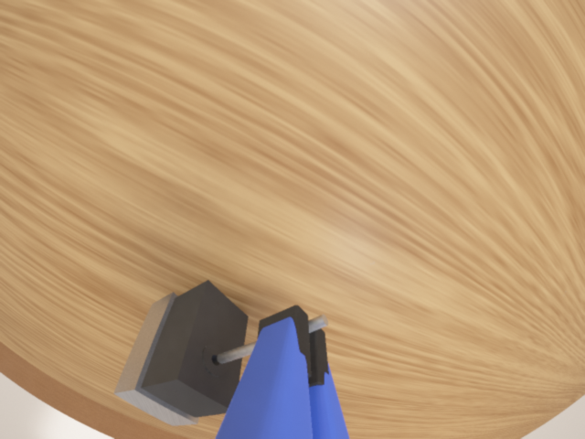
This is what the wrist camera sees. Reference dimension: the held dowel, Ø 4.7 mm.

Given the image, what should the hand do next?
It's lined up and straight, so guide it straight in.
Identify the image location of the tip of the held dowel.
[218, 359]
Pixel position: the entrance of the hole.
[215, 360]
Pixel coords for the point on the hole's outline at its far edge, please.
[219, 358]
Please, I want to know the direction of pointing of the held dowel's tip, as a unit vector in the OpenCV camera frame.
[-0.83, 0.48, 0.28]
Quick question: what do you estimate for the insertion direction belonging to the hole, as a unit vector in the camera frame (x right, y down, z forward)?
[-0.83, 0.48, 0.28]
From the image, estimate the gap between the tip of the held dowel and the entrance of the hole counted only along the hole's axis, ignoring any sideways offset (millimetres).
1.7 mm
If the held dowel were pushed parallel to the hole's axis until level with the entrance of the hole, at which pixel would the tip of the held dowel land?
[215, 360]
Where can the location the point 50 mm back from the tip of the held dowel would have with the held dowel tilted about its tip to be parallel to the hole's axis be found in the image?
[314, 324]
